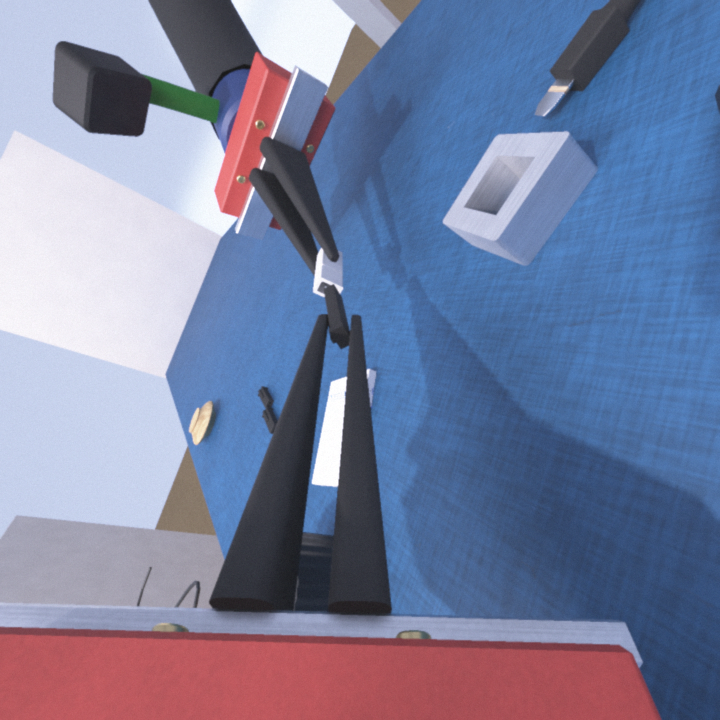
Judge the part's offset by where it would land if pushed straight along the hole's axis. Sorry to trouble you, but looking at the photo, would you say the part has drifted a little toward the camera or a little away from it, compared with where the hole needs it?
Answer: toward

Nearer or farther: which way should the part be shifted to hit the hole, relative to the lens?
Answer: Farther

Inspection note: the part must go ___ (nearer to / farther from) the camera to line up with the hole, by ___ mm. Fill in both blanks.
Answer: Farther from, 3.1 mm

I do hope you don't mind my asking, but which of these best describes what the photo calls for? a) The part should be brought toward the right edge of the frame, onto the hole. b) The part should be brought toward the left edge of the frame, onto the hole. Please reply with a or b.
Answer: b

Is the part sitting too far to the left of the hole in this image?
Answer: No

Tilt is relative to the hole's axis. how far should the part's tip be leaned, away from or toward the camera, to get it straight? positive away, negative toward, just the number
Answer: +4°

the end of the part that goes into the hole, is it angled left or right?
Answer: left

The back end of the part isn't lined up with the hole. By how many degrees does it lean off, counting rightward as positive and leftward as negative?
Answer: +7°

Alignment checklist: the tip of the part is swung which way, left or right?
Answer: left

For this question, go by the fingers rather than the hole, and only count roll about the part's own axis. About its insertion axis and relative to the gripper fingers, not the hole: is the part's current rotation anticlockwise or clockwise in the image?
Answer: anticlockwise

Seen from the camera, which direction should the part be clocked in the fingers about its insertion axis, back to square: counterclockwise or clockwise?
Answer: clockwise

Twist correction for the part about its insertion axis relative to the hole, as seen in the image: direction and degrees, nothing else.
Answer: counterclockwise 37°

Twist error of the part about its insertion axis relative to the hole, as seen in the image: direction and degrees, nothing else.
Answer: clockwise 37°
